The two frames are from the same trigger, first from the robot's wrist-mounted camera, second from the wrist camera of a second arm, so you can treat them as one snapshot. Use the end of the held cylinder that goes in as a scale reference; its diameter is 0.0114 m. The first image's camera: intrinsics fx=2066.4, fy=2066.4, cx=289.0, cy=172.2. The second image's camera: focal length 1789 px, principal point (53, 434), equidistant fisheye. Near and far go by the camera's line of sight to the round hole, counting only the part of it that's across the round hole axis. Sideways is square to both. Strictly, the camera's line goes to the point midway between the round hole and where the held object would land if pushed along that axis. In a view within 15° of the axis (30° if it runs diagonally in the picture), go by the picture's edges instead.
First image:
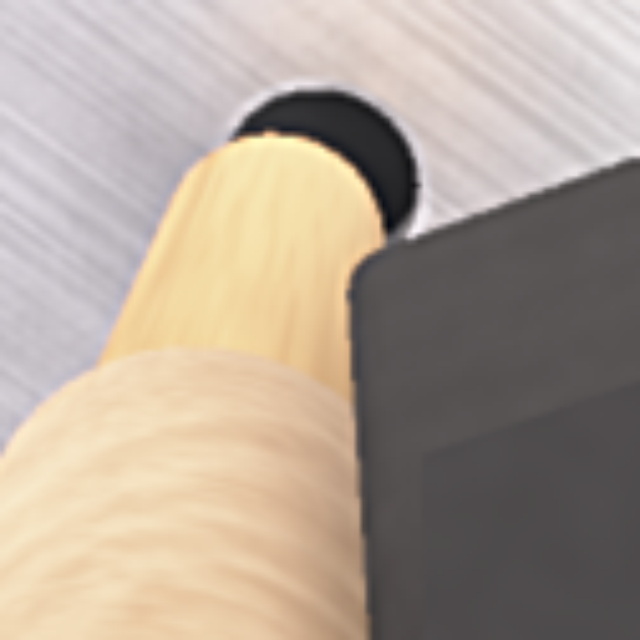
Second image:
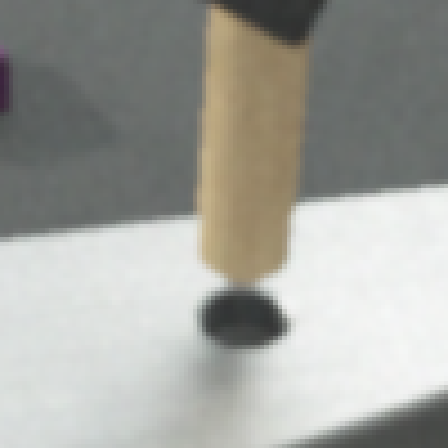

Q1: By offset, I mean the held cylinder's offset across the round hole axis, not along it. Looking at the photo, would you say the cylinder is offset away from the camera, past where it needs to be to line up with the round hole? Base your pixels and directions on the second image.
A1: No
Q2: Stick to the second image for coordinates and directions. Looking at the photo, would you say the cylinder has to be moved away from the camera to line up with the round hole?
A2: Yes
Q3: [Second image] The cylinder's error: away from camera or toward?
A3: Toward the camera.
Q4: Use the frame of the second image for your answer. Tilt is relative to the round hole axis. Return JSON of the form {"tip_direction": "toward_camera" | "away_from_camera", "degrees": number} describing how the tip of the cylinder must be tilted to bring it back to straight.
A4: {"tip_direction": "away_from_camera", "degrees": 5}
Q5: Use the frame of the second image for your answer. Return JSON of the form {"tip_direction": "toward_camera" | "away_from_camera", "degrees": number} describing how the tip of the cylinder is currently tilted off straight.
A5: {"tip_direction": "toward_camera", "degrees": 5}
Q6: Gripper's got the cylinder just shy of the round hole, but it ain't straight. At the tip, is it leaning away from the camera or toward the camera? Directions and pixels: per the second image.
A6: Toward
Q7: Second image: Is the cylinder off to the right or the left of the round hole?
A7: It's off to the left.
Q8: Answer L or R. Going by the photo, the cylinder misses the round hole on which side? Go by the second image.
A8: L
